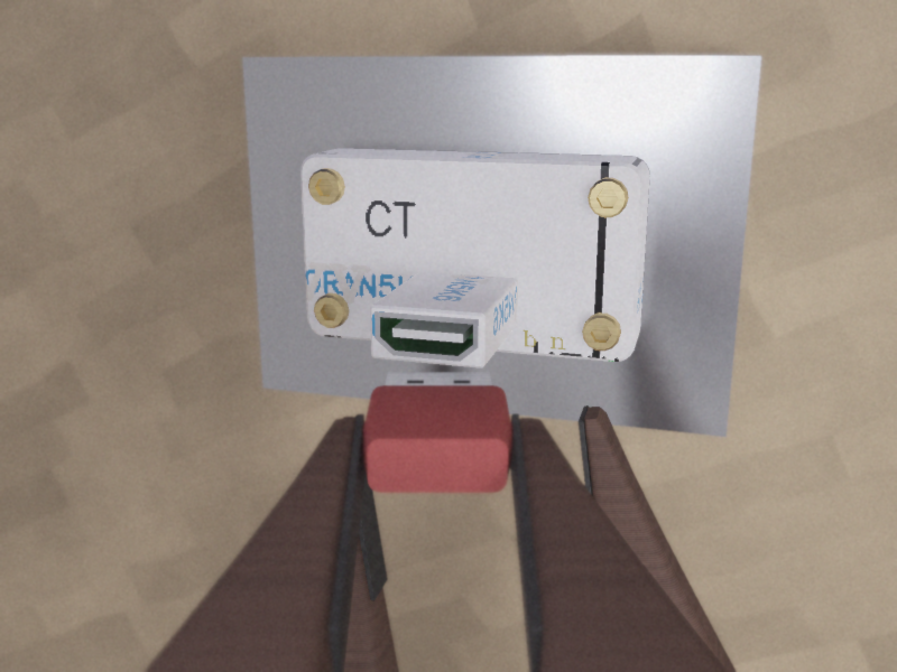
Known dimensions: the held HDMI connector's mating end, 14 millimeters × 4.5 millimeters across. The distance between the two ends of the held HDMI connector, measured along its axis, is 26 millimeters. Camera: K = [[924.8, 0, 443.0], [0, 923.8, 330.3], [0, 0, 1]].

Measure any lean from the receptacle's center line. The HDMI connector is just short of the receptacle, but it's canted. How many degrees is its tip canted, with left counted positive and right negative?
+17°
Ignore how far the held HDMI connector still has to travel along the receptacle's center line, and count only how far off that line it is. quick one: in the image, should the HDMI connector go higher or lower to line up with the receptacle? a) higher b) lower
a
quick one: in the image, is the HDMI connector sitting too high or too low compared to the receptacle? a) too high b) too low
b
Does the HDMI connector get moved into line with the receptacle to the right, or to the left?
left
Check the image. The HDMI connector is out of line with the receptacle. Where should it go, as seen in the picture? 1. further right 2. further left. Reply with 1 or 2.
2
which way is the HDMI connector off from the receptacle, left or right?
right
